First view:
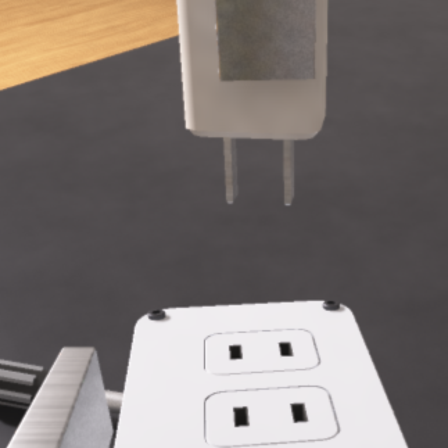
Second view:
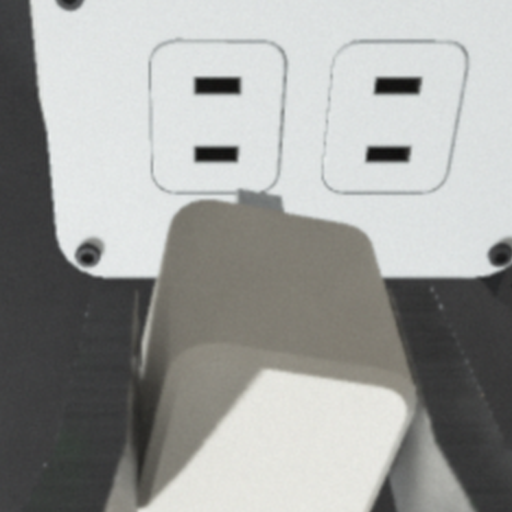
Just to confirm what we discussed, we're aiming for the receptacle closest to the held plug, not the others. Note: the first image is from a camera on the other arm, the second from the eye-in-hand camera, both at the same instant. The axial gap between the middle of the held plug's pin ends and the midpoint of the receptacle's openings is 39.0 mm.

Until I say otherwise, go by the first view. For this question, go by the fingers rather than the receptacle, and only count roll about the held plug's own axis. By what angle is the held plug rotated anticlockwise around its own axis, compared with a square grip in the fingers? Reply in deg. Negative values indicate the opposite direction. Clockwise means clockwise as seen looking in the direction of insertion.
-11.5
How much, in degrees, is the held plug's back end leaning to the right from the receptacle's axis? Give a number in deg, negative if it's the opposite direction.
0.9
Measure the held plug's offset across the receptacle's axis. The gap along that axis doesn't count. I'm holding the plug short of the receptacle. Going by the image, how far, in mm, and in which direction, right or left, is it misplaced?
1.4 mm, right
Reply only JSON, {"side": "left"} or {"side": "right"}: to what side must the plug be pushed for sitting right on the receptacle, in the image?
{"side": "left"}
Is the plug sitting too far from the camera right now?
No
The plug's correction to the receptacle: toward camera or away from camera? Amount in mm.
Away from camera, 2.9 mm.
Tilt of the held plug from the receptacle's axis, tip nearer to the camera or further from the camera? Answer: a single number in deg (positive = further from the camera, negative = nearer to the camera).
-0.2
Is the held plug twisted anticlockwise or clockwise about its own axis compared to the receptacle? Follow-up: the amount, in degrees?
clockwise, 11.5°
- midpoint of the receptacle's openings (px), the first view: (260, 350)
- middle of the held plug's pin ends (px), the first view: (260, 200)
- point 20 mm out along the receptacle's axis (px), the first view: (257, 276)
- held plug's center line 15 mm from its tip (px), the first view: (259, 130)
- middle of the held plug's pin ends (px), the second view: (247, 234)
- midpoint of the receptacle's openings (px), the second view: (217, 120)
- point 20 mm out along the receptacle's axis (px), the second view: (221, 177)
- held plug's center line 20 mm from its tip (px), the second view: (255, 316)
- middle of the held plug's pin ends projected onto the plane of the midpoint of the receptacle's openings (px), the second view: (234, 113)
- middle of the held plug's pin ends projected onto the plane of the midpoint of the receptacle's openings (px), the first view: (266, 355)
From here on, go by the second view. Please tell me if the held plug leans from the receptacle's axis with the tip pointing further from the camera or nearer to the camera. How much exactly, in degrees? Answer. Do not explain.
further, 0.9°
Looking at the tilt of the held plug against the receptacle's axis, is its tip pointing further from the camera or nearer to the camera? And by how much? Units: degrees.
further, 0.9°
